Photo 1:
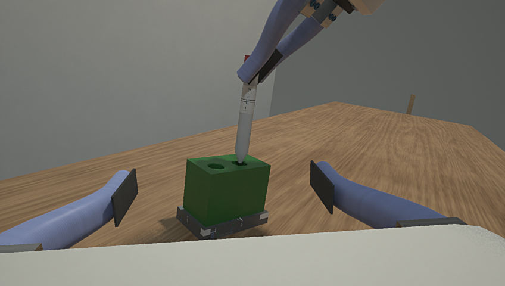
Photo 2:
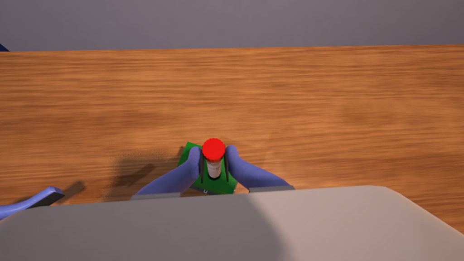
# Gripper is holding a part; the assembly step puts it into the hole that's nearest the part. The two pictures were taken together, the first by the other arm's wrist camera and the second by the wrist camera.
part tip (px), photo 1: (239, 162)
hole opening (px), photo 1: (239, 162)
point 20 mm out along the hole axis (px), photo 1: (242, 138)
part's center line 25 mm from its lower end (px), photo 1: (243, 132)
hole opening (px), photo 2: (214, 173)
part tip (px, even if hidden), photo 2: (214, 173)
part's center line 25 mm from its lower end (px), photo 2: (214, 168)
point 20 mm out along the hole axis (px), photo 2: (214, 169)
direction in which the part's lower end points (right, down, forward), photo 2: [-0.07, 0.36, 0.93]
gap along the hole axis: 0 mm
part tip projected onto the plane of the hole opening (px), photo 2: (214, 173)
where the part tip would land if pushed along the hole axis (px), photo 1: (239, 162)

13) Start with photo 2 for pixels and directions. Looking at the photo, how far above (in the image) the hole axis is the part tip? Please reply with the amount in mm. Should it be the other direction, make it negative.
0
